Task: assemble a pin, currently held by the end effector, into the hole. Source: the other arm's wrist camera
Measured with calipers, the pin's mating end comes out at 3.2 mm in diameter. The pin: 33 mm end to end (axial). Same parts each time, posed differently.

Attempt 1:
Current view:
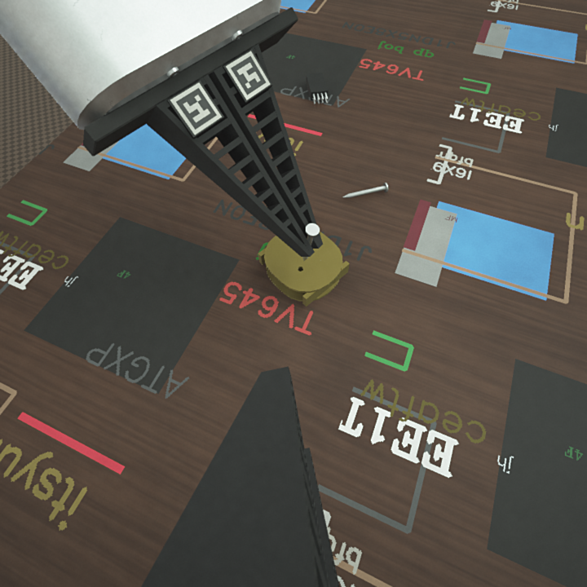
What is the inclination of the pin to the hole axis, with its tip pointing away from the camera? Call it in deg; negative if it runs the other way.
6

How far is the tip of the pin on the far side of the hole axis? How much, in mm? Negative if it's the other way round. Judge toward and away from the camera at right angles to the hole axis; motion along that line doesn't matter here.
-1.8
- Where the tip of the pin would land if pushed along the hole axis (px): [304, 271]

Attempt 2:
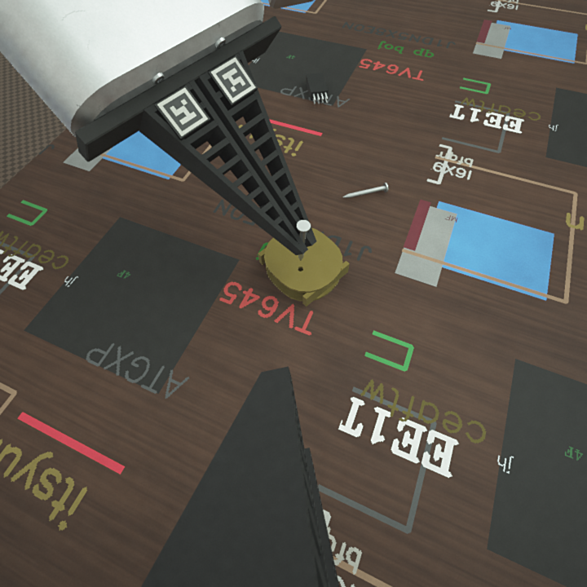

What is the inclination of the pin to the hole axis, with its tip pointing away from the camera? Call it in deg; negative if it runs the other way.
3

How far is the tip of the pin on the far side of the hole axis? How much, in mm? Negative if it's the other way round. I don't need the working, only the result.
-1.4
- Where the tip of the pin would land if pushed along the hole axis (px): [300, 270]

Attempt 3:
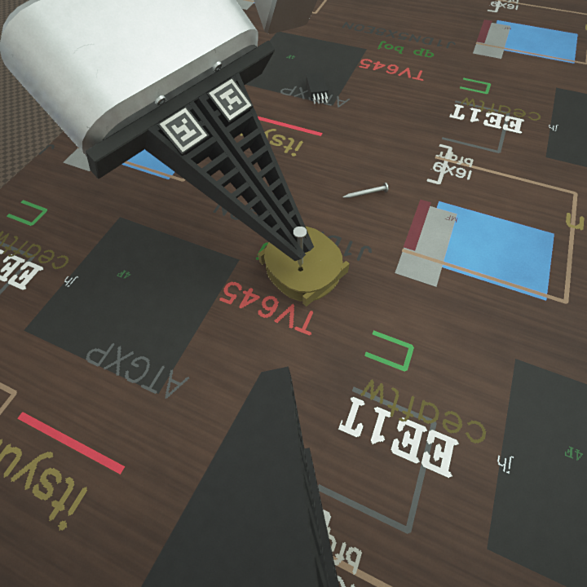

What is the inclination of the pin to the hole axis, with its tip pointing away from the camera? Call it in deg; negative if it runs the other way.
0

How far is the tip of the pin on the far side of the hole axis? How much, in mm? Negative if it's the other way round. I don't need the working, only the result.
0.0
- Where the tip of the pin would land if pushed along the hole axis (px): [300, 268]

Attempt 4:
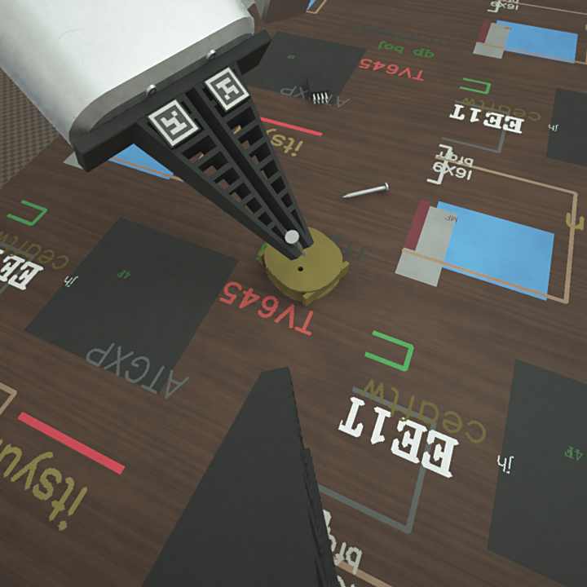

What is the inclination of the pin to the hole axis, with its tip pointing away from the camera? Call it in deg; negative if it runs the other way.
18

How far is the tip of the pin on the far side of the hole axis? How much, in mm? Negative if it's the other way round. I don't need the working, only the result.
2.2
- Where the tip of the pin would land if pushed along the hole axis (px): [305, 265]

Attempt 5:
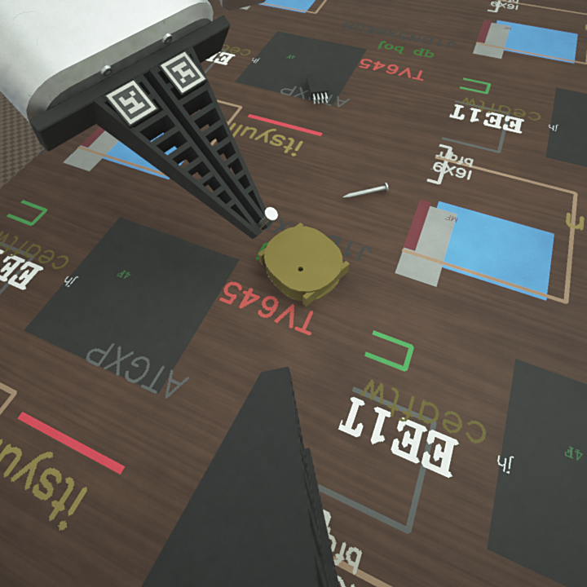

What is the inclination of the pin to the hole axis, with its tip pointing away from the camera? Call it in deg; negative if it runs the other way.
17

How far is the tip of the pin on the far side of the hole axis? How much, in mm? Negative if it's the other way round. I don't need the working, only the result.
17.5
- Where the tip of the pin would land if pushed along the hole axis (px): [251, 250]

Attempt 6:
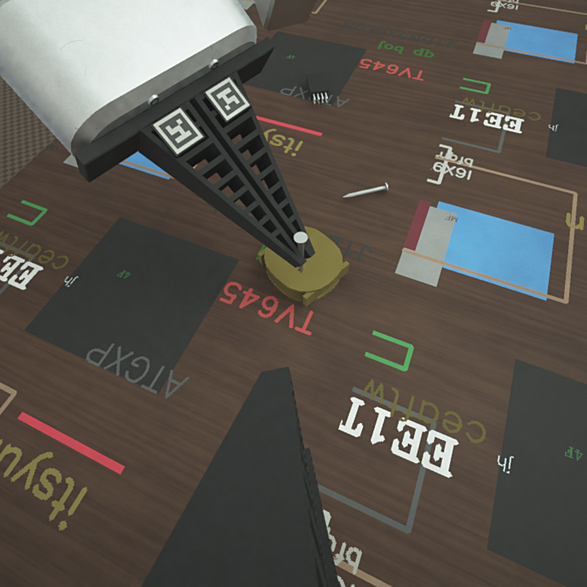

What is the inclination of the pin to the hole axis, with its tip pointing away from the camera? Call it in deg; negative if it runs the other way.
0

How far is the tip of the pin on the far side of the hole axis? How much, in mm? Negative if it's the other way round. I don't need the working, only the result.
-7.9
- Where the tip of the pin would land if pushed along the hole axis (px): [301, 280]

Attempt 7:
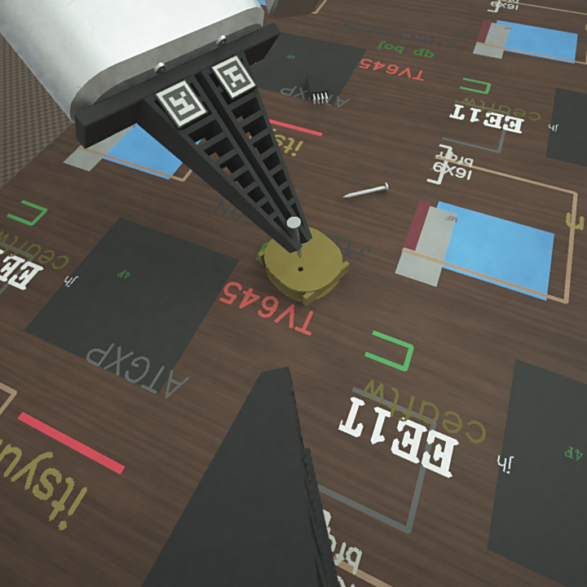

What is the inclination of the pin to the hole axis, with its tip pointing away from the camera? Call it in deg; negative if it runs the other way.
2

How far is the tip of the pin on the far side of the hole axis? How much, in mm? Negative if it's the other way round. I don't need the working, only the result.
-0.1
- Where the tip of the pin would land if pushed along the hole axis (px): [300, 269]
